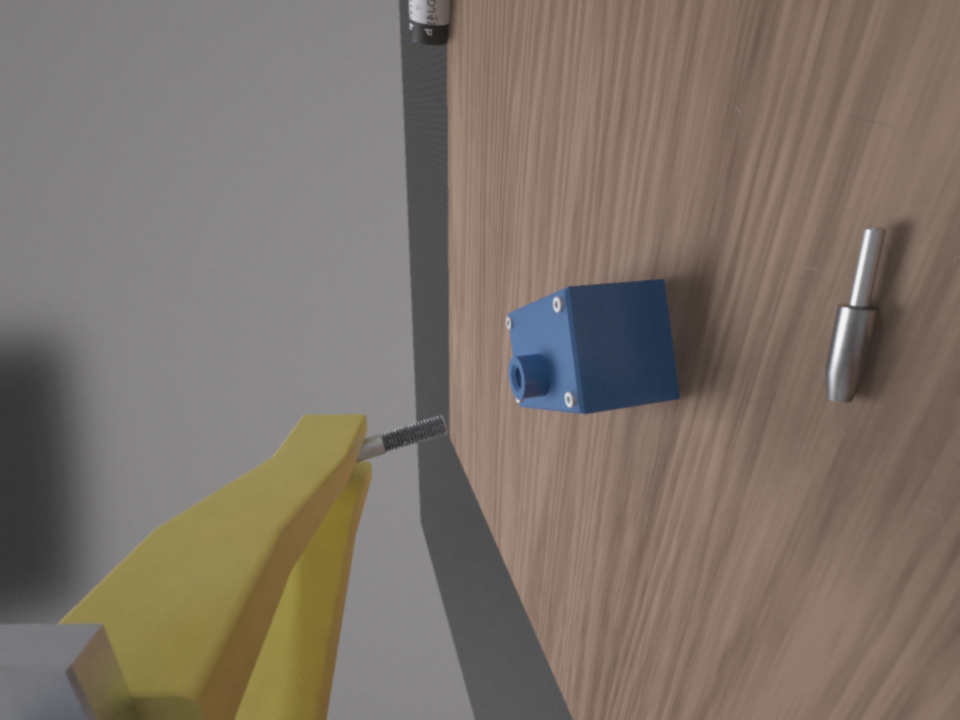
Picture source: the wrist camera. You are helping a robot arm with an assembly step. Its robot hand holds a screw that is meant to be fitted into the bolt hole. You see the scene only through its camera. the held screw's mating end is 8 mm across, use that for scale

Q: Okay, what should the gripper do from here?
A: Swing the screw's back end 8° toward the top of the picture, pivoting on its tip. Shift the screw 14.3 mm toward the top of the picture and 0.7 mm to the far side. Then push it straight in.
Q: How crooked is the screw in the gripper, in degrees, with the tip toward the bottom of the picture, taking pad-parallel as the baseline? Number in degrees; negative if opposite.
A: -7
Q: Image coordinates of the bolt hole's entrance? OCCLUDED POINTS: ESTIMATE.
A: (516, 378)
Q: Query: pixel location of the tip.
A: (444, 424)
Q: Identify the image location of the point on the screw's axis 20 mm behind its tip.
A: (393, 440)
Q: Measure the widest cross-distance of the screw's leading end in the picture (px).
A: 20
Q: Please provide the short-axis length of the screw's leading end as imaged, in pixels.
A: 4
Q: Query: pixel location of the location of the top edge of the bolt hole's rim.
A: (514, 367)
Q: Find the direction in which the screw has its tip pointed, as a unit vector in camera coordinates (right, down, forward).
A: [0.92, -0.25, 0.29]
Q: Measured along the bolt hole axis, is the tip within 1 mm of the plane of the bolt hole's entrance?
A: no
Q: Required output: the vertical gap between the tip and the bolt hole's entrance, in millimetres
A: 32.4
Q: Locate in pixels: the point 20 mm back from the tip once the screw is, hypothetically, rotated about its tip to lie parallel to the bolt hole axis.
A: (392, 432)
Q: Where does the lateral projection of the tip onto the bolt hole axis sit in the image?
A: (438, 388)
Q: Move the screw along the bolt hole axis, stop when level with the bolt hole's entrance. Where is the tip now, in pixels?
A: (522, 412)
